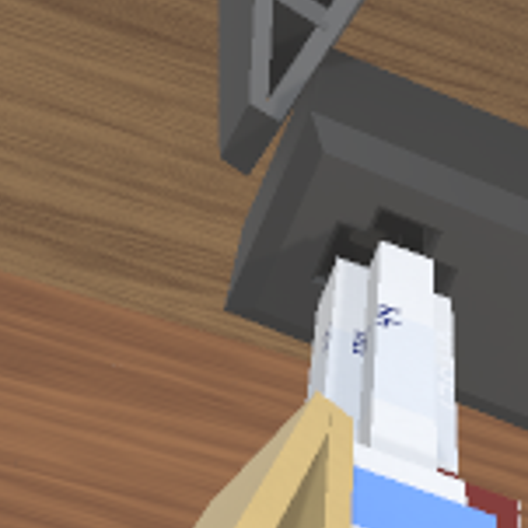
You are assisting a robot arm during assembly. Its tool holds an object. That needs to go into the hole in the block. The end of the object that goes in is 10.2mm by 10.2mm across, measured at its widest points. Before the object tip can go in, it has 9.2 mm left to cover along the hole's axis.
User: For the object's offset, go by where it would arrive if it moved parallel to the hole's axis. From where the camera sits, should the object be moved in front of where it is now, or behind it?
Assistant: behind
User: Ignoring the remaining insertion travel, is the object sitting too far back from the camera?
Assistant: No.
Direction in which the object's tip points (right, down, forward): [0.01, -0.28, 0.96]
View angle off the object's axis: 23°
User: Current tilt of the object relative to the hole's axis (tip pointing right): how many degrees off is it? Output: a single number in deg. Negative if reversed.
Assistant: 0
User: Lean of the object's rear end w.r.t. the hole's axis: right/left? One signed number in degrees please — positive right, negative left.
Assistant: 0
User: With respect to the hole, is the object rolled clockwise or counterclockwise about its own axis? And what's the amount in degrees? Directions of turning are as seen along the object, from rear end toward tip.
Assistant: 2° counterclockwise
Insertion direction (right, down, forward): [0.01, -0.28, 0.96]
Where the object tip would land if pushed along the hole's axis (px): (386, 259)
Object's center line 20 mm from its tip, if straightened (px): (380, 407)
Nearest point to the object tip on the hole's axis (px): (382, 316)
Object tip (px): (384, 301)
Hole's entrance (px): (384, 274)
